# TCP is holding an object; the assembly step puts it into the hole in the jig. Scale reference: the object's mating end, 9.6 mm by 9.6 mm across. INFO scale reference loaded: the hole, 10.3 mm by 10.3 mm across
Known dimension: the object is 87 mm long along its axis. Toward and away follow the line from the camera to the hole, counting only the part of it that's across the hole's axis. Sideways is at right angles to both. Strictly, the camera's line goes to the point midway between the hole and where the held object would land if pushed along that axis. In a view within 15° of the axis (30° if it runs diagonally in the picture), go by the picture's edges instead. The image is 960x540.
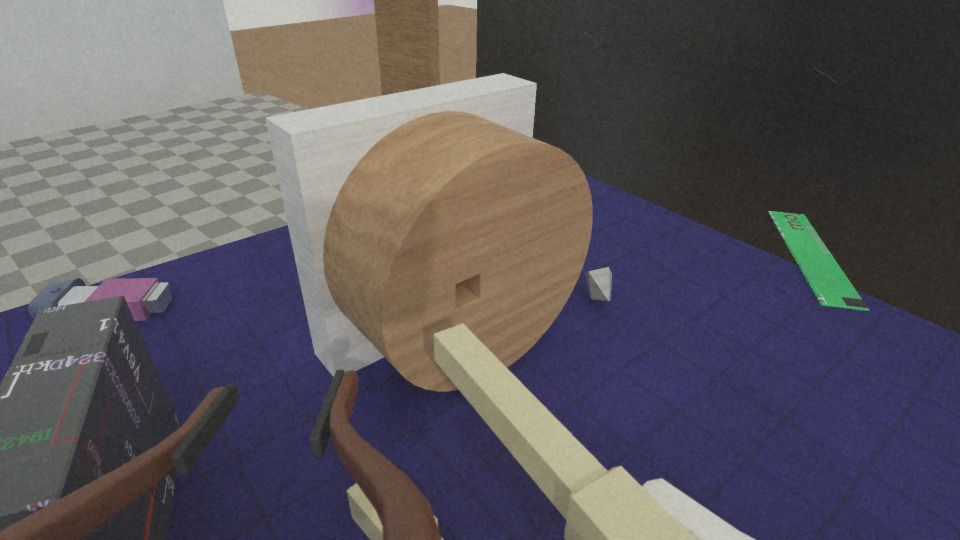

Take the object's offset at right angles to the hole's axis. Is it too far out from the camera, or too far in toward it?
Too far in toward the camera, 13 mm.
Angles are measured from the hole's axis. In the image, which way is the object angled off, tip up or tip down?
Tip up
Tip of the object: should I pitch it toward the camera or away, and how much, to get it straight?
Toward, 6°
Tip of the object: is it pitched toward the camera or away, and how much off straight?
Away, 6°
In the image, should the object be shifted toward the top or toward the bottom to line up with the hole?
Toward the top
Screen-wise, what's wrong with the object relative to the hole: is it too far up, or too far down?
It's too far down on the screen.
